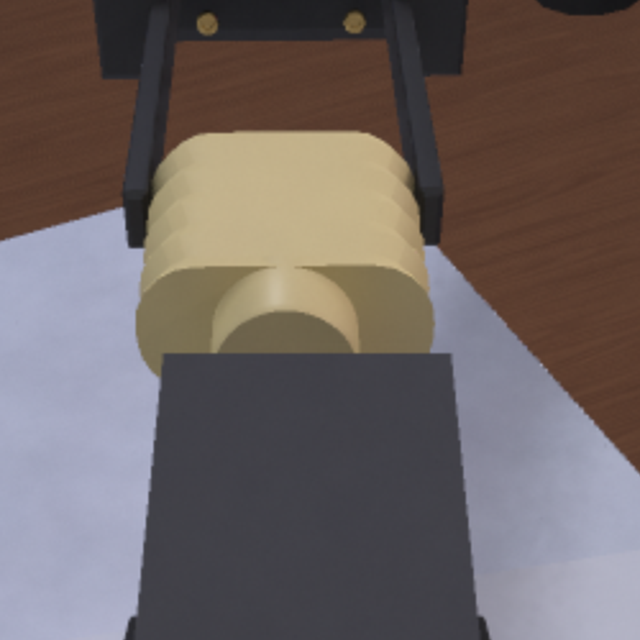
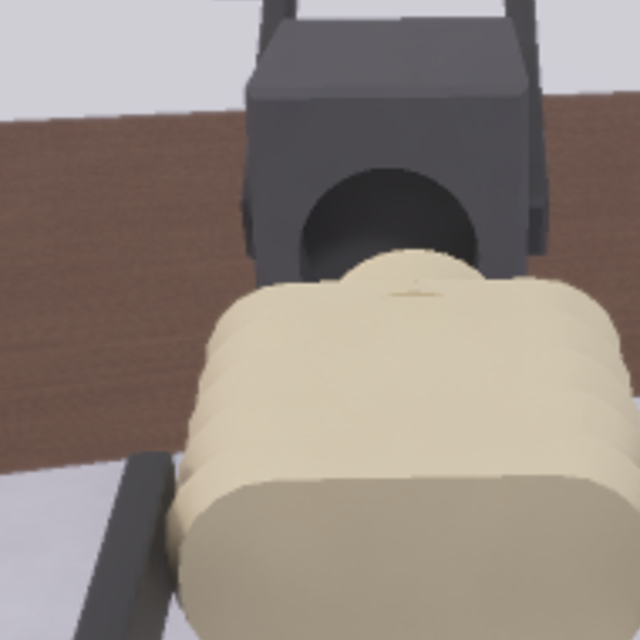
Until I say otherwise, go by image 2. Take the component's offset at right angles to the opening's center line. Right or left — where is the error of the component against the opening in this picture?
Right
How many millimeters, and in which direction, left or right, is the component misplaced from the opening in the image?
3 mm, right
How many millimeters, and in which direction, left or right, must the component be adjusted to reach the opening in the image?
3 mm, left
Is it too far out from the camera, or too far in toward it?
Too far out from the camera, 2 mm.
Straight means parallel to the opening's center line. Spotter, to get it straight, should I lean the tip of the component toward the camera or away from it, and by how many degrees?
Away from the camera, 4.8°
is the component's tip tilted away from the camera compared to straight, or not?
no
